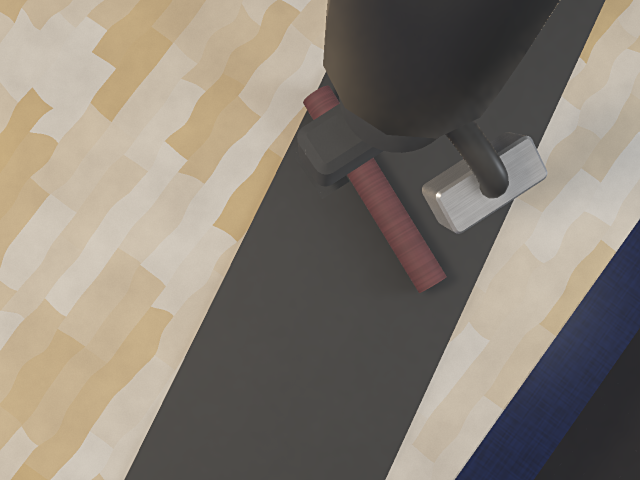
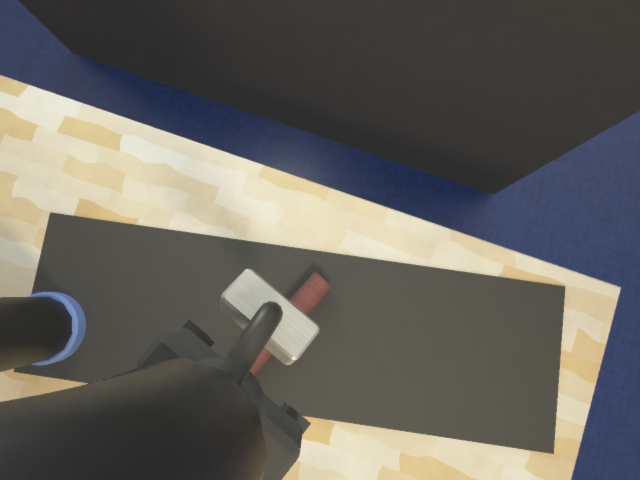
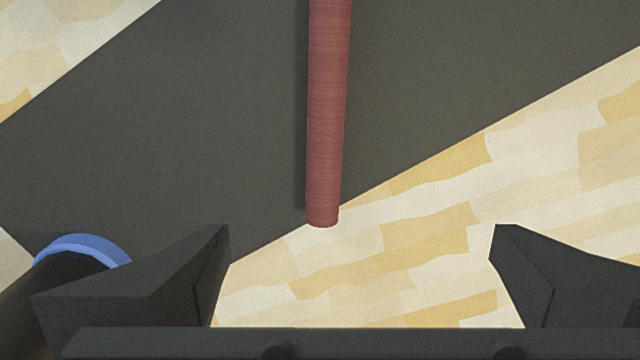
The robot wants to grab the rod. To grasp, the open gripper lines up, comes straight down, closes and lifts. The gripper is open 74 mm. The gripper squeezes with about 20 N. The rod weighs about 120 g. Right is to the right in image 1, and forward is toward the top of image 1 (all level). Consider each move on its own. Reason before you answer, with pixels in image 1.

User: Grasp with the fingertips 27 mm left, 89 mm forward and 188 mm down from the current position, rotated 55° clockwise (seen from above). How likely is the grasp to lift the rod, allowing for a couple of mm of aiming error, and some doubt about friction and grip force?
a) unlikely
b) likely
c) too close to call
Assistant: Open fingertips: (295, 77) and (369, 107)
Their height above the table: 11 mm
Way in: clear.
The fingers overlap it by 17 mm from their tips.
They meet a corner or a slope.
That's too steep for friction to hold.
Answer: a

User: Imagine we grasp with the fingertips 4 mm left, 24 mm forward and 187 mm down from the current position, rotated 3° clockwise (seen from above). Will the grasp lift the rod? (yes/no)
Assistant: Open fingertips: (322, 183) and (392, 142)
Their height above the table: 12 mm
Way in: clear.
The fingers overlap it by 16 mm from their tips.
Width at the pads: 28 mm
Once gripped, the pads press on it head-on.
Weight: about 120 g
Center of mass: (373, 188), 28 mm horizontally from the middle of where it's gripped
The pads can hold that.
Answer: yes

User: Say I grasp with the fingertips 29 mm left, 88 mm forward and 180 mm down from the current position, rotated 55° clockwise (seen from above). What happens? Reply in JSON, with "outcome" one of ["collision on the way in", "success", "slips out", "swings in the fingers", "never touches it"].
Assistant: Open fingertips: (292, 76) and (368, 106)
Their height above the table: 19 mm
Way in: clear.
The fingers overlap it by 10 mm from their tips.
They meet a corner or a slope.
That's too steep for friction to hold.
Answer: {"outcome": "slips out"}

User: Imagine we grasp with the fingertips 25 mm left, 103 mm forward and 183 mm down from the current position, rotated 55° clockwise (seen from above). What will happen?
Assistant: Open fingertips: (297, 61) and (372, 90)
Their height above the table: 16 mm
Way in: clear.
Between the pads: nothing. They close 5 mm to the side of it.
Answer: The fingers miss it, and close on air.

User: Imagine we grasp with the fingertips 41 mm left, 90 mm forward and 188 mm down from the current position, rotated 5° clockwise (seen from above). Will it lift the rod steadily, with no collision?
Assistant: Open fingertips: (281, 110) and (352, 74)
Their height above the table: 11 mm
Way in: clear.
The fingers overlap it by 17 mm from their tips.
Width at the pads: 28 mm
Once gripped, the pads press on it head-on.
Weight: about 120 g
Center of mass: (373, 188), 101 mm horizontally from the middle of where it's gripped
The pads can hold that.
Answer: Yes.
